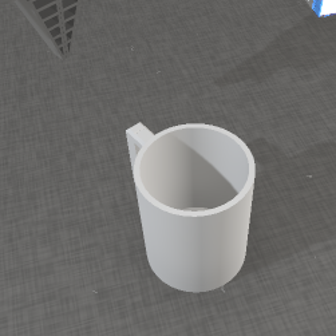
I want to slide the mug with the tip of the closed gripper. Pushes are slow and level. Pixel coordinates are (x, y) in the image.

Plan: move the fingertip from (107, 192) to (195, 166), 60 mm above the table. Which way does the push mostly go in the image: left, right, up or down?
right

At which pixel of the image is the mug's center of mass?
(189, 209)

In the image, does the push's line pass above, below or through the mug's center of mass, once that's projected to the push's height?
Above it

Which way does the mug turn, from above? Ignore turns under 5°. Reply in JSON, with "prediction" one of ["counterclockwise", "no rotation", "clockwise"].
{"prediction": "clockwise"}
